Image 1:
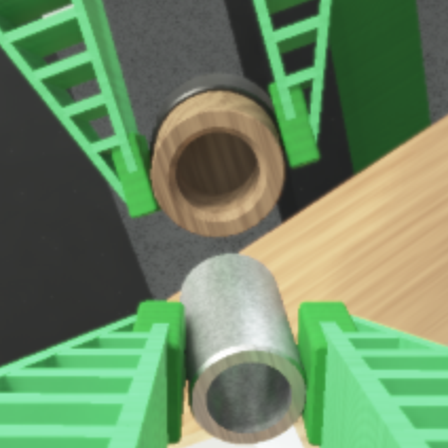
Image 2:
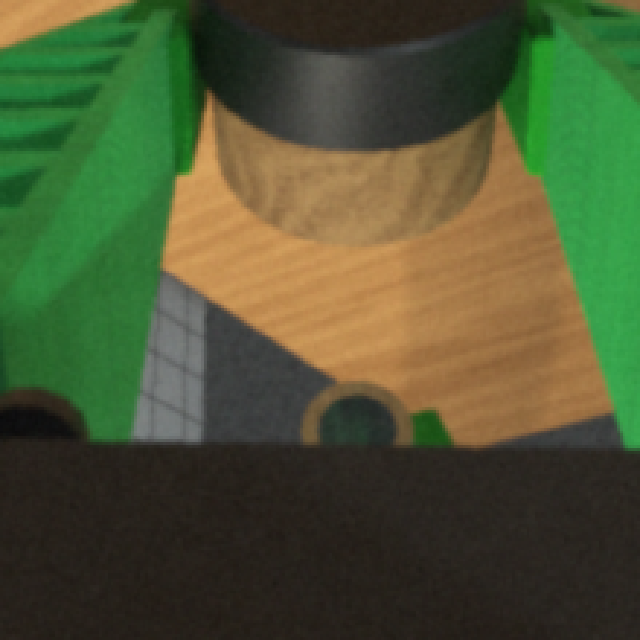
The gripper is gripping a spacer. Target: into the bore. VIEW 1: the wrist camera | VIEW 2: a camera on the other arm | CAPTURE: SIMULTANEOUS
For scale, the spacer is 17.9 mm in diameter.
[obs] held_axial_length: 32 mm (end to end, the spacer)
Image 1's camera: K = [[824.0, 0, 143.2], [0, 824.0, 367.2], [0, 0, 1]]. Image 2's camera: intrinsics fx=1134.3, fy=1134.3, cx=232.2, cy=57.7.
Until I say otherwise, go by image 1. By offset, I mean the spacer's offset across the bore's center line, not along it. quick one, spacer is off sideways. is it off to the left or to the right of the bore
to the right

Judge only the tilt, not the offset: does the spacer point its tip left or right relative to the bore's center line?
Left
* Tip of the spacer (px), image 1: (229, 299)
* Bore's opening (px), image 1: (217, 176)
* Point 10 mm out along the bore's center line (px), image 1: (217, 190)
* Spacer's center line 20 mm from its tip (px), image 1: (240, 357)
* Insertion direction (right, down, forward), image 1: [0.07, -0.53, 0.84]
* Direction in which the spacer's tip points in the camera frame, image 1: [0.00, -0.53, 0.85]
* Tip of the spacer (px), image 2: (357, 429)
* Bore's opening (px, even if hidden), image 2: (351, 142)
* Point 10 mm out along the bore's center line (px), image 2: (350, 197)
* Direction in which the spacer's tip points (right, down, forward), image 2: [-0.13, -0.73, -0.67]
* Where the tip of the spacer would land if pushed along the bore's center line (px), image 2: (367, 140)
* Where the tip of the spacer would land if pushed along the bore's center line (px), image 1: (225, 175)
